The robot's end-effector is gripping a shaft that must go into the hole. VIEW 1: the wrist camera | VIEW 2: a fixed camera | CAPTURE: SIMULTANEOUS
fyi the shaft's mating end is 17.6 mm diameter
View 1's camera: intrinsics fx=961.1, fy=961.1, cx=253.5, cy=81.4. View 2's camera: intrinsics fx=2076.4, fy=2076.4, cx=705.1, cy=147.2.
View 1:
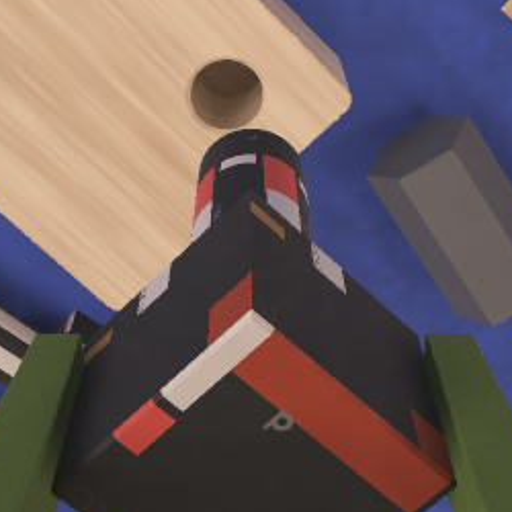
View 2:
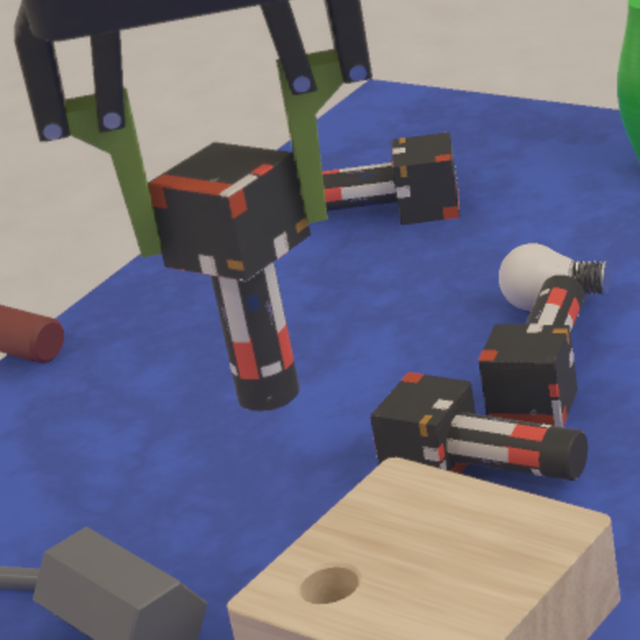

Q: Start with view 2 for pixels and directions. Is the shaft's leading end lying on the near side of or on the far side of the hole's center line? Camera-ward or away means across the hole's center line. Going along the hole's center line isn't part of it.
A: near side

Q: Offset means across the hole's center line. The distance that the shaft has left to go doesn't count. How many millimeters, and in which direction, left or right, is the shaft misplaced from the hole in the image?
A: 6 mm, left

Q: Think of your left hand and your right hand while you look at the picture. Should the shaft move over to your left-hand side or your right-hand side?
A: It should move over to the right-hand side.

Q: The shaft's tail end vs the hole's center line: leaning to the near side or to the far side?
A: far side
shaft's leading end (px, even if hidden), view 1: [251, 175]
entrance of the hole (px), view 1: [226, 96]
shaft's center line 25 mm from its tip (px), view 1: [252, 249]
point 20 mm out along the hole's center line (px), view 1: [224, 122]
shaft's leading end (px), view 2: [269, 396]
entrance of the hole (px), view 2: [328, 582]
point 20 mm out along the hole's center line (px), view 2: [318, 529]
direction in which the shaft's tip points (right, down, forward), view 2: [0.10, 0.91, 0.40]
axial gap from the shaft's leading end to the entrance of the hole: 75 mm
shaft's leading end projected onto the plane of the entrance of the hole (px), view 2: [312, 607]
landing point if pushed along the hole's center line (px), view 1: [252, 58]

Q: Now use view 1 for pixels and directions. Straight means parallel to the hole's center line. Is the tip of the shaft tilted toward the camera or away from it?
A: toward

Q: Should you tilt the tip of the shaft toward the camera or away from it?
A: away

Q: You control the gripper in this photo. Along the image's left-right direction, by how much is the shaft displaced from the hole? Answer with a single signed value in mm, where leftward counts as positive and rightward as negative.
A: -6 mm

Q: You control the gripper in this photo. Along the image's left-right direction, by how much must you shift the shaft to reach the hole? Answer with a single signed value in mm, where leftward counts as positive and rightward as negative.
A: +6 mm
